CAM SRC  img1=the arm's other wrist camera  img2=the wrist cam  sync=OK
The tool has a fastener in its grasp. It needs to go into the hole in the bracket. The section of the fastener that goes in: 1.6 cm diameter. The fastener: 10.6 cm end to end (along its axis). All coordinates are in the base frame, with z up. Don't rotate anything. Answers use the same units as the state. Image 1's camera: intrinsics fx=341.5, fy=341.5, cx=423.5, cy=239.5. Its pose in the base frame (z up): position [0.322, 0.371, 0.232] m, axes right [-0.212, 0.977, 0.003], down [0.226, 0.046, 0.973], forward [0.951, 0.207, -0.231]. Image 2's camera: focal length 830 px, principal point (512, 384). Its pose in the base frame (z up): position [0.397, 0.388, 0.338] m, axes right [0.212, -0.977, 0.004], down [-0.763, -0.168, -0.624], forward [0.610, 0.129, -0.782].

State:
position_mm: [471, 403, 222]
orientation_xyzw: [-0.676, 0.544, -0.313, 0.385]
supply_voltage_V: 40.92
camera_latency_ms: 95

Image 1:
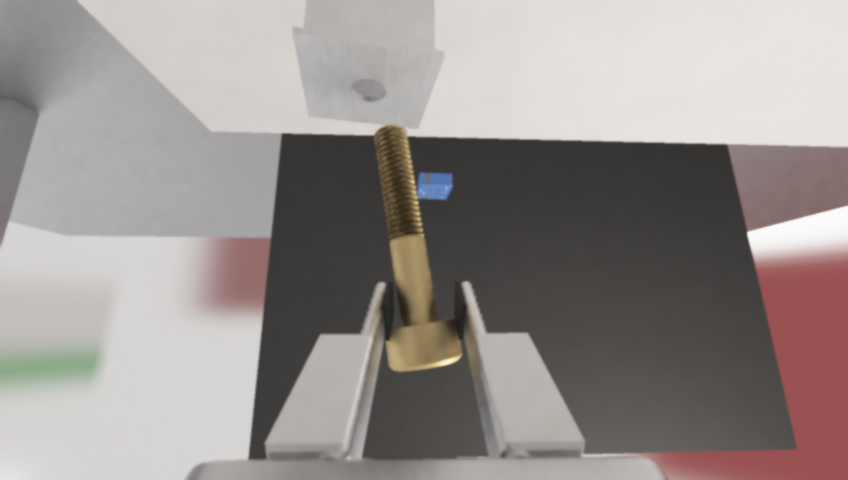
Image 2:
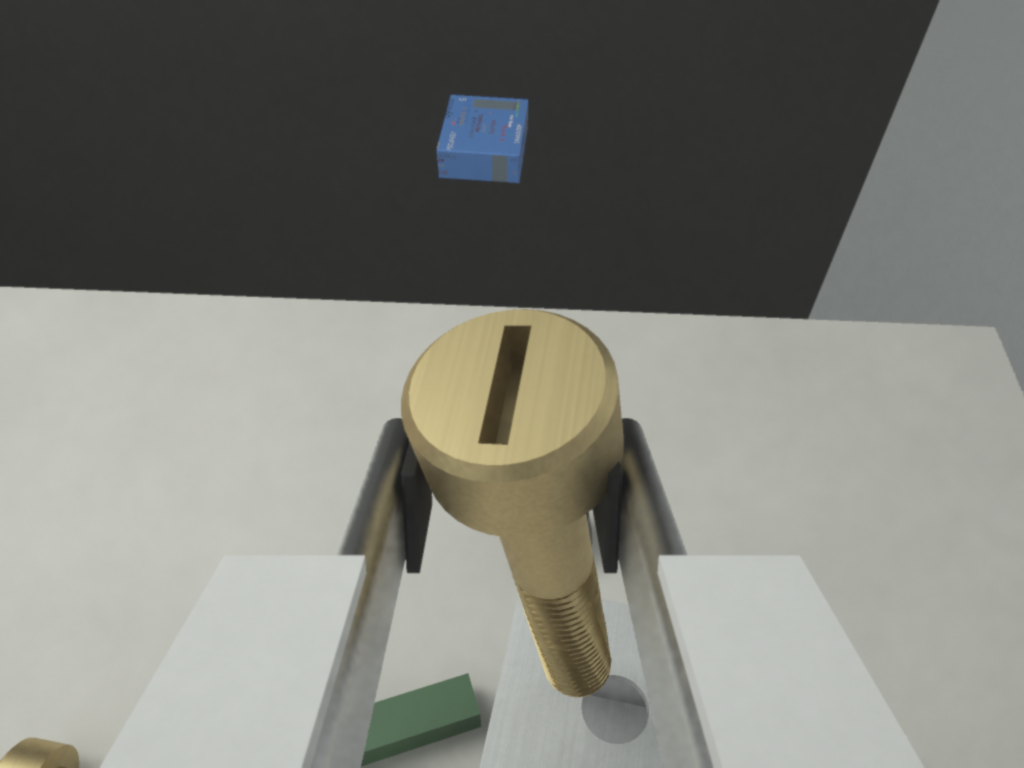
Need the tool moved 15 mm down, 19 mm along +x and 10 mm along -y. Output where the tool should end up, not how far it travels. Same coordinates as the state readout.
[490, 393, 207]
